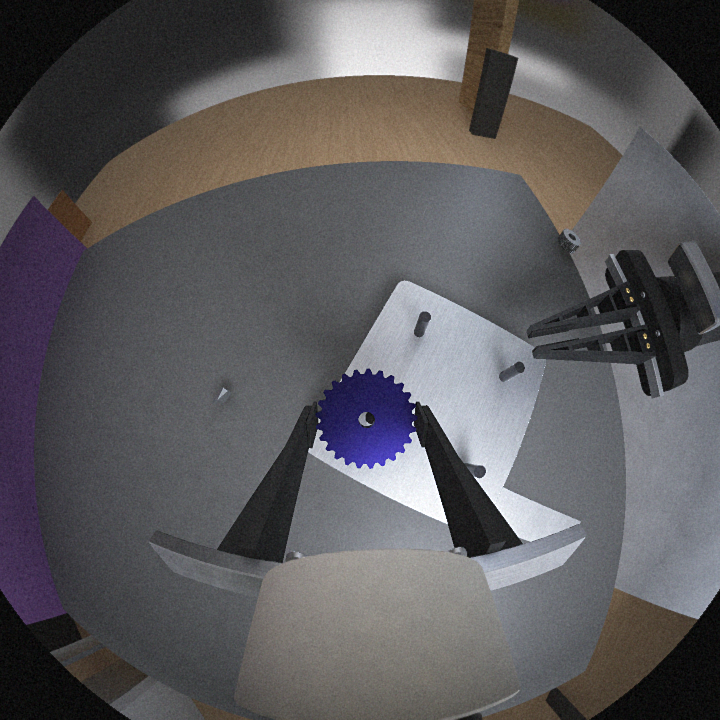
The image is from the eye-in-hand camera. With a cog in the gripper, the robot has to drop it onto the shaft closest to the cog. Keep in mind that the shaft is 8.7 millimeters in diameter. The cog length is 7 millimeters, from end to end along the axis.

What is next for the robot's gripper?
Swing the cog's top 3° to the left and 13° toward the top of the picture, pivoting on its lower end. Move the cog 3.4 mm to the right and 1.9 mm toward the top of the picture. Then slide it straight on.
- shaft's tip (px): (372, 417)
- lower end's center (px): (366, 418)
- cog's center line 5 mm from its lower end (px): (366, 419)
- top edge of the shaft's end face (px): (372, 410)
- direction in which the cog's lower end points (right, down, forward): [-0.01, 0.08, 1.00]
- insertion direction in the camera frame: [0.04, 0.31, 0.95]
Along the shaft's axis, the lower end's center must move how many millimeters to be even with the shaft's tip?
Can't tell exactly from nearly end-on: about 10 to 28 mm. A side view would help.
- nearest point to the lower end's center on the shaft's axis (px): (372, 415)
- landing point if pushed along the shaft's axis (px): (366, 420)
